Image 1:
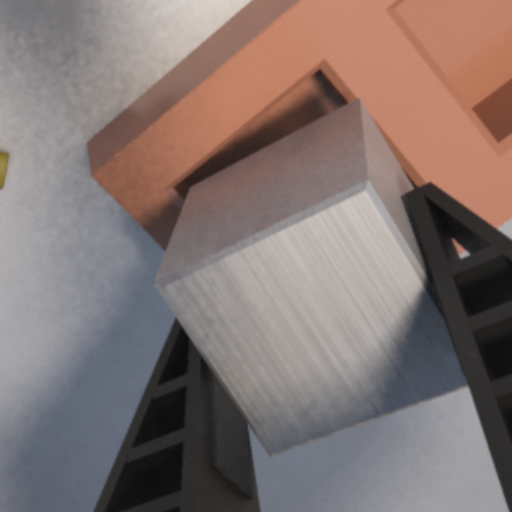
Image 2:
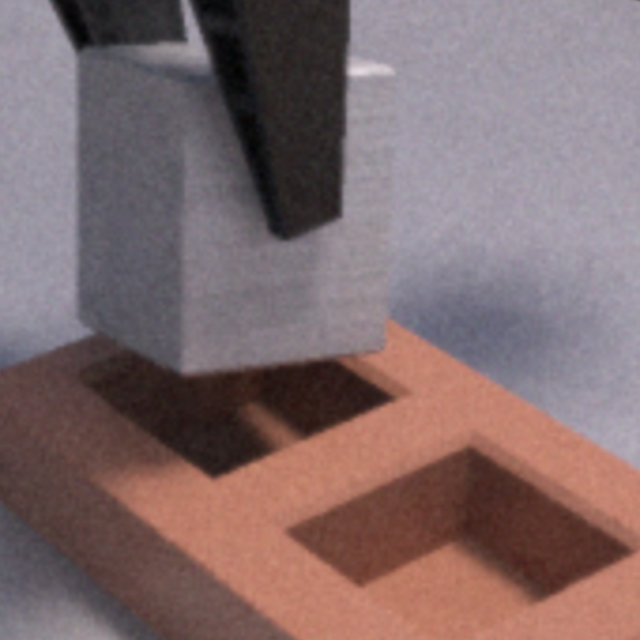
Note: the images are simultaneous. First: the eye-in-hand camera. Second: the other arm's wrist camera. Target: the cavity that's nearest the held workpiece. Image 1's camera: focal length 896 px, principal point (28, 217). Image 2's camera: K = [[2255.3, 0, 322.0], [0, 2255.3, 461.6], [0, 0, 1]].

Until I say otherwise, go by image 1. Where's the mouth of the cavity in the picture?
(301, 195)
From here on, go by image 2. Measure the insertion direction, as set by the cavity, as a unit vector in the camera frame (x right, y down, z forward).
[0.01, 0.83, 0.55]
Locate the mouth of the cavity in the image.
(239, 383)
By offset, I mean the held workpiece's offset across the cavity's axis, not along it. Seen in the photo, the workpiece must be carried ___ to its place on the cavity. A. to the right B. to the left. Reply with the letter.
A
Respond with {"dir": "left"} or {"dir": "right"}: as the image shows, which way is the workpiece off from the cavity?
{"dir": "left"}
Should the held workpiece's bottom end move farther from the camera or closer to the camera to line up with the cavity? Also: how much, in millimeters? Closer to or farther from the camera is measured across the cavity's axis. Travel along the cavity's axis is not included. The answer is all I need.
farther, 1.0 mm
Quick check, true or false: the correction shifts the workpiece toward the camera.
False
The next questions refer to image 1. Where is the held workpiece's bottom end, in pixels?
(318, 218)
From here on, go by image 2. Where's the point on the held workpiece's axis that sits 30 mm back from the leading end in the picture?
(233, 134)
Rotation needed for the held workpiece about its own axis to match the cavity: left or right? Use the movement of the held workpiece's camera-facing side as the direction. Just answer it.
right
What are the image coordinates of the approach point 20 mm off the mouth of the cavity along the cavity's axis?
(235, 263)
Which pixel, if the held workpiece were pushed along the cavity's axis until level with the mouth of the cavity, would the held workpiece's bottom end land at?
(231, 386)
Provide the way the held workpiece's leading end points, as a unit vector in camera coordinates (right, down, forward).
[-0.03, 0.95, 0.30]
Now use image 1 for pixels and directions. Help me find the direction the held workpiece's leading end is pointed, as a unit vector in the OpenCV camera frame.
[0.29, -0.38, 0.87]
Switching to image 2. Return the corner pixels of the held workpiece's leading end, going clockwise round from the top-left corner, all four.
(86, 327), (268, 307), (376, 353), (184, 377)
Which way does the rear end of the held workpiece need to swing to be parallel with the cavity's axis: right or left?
left
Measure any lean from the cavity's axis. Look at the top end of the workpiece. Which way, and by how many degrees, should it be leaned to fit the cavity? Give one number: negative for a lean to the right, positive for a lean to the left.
+3°
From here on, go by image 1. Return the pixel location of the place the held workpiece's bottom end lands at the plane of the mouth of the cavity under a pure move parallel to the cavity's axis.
(306, 200)
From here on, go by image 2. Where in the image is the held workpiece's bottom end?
(229, 340)
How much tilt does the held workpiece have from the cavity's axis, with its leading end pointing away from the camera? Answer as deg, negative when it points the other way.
-16
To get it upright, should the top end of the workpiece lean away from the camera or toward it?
toward
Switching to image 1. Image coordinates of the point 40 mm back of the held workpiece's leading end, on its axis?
(315, 329)
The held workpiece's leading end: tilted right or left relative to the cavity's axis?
right
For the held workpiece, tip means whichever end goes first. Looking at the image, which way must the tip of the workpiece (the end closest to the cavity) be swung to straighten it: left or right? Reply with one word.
left
